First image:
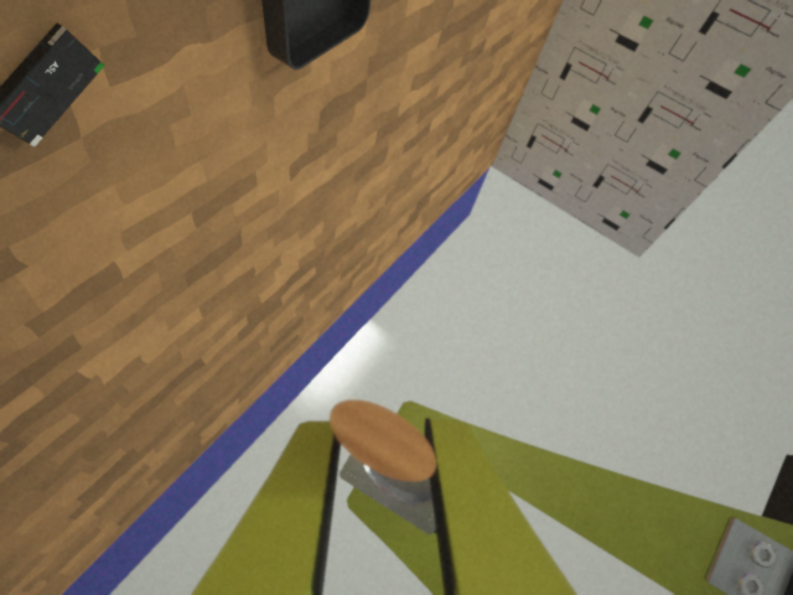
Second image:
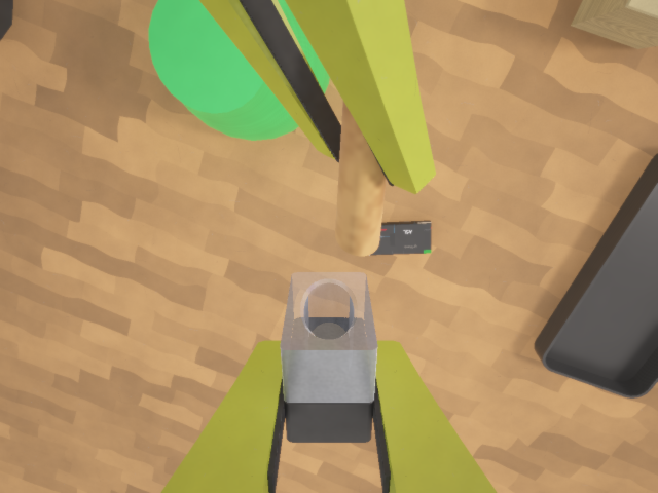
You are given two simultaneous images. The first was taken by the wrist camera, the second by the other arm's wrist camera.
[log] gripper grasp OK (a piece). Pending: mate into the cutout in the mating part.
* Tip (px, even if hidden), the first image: (382, 436)
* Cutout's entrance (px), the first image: (402, 473)
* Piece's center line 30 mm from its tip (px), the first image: (382, 439)
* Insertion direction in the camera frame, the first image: [-0.01, 0.21, 0.98]
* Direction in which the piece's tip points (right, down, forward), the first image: [-0.03, 0.26, 0.97]
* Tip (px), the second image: (356, 235)
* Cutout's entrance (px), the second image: (328, 305)
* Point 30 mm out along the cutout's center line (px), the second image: (328, 159)
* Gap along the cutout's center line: 11.5 mm
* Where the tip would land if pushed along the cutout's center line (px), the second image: (355, 282)
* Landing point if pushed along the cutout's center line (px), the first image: (383, 433)

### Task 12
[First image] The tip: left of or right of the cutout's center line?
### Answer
Left

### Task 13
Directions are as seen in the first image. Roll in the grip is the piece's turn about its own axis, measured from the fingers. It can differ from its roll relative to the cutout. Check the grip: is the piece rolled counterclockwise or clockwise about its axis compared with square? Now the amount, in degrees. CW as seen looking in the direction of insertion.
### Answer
Clockwise, 31 degrees

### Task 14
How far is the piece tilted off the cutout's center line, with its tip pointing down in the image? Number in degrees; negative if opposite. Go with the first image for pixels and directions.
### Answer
3

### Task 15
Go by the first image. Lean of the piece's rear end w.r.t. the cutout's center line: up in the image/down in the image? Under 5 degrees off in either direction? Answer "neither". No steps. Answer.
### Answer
neither

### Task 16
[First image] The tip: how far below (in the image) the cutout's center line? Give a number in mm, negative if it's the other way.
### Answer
-9.7

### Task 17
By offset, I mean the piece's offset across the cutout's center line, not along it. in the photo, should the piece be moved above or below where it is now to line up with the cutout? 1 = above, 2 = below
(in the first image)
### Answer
2
